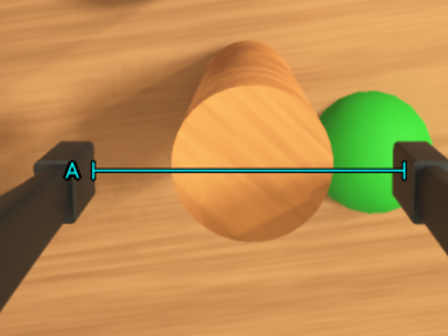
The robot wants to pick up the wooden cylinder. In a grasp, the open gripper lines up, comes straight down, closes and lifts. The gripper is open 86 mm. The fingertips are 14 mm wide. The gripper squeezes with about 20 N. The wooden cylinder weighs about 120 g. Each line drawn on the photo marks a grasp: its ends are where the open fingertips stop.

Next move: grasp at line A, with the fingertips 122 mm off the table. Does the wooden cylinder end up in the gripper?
No
